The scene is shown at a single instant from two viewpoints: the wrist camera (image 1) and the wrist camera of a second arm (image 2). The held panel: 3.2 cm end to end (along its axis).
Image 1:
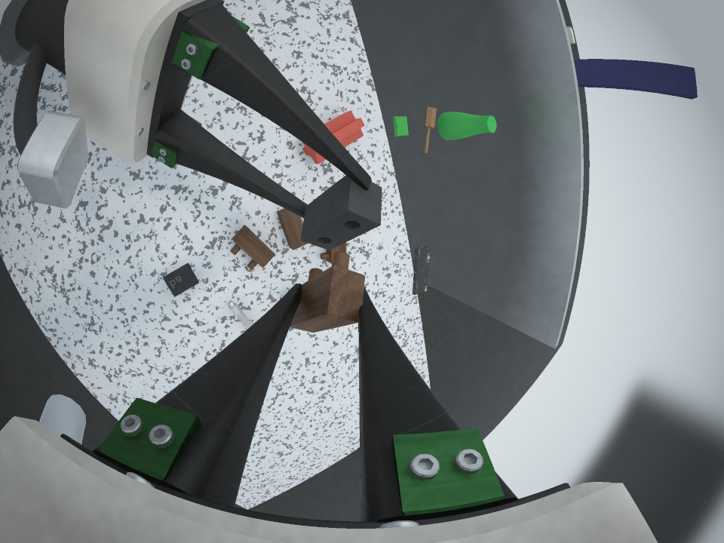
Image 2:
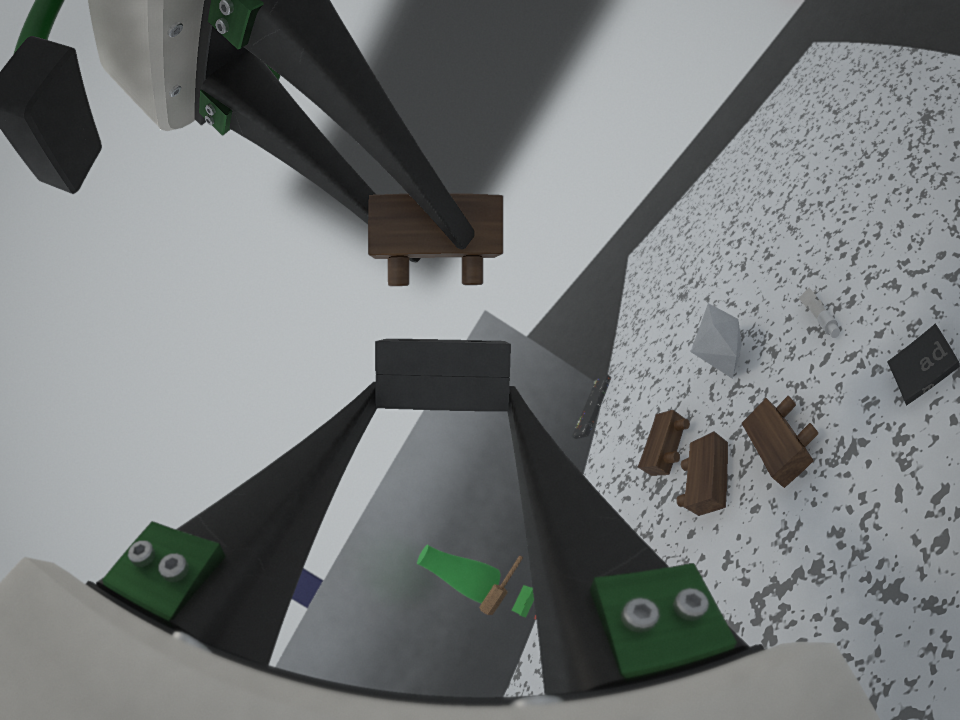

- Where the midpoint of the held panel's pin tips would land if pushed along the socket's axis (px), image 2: (434, 341)
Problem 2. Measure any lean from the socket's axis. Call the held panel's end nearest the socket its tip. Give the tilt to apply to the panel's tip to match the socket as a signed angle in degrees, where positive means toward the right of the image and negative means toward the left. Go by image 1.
-3.0°
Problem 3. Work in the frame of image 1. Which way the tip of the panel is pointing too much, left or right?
It points too much to the right.
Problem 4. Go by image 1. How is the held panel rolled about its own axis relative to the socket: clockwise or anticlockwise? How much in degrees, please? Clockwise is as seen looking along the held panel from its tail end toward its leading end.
5.4° anticlockwise
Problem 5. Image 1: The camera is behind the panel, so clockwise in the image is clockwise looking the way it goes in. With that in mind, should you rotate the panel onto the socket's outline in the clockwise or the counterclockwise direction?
Rotate it in the clockwise direction.
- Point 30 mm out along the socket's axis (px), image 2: (446, 260)
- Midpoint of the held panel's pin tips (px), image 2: (435, 285)
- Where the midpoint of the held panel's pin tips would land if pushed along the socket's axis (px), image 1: (332, 227)
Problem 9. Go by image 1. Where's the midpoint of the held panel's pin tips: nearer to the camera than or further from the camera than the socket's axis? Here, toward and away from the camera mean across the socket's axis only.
Nearer
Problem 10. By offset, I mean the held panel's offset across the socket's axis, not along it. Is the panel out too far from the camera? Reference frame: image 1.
No
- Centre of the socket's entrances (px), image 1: (337, 233)
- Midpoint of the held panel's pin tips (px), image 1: (328, 263)
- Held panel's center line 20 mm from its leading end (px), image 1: (322, 301)
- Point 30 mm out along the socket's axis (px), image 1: (332, 286)
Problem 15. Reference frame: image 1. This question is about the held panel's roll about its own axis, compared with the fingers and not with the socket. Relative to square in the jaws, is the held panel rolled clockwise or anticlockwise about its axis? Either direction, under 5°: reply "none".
Clockwise
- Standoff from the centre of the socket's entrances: 19.9 mm
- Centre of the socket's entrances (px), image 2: (444, 340)
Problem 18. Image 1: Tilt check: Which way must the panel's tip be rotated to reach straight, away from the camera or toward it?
The tip must be rotated 4.0° toward the camera.
